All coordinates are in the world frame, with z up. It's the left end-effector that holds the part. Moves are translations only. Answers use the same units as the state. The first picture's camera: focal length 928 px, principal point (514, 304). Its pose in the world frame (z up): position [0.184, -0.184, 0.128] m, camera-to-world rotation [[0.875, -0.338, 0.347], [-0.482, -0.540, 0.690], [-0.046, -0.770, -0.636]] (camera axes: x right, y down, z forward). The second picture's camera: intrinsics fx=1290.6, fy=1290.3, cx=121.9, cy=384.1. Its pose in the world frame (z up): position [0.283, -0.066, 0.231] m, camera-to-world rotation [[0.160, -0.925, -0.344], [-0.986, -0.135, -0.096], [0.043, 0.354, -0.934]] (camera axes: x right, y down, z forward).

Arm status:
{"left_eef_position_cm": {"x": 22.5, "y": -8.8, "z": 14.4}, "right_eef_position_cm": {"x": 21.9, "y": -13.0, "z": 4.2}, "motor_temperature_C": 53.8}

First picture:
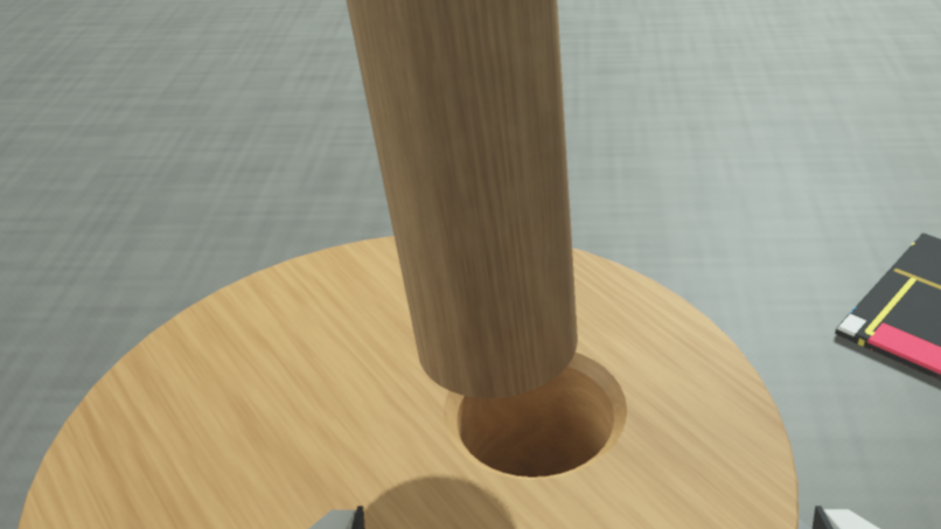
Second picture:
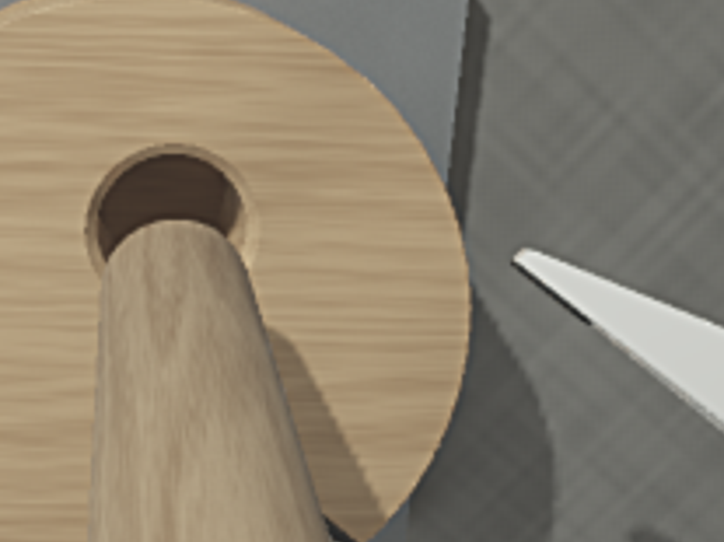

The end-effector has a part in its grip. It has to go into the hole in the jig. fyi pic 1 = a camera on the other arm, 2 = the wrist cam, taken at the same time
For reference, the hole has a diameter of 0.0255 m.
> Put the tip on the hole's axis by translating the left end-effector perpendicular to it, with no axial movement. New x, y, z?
{"x": 23.1, "y": -8.8, "z": 14.4}
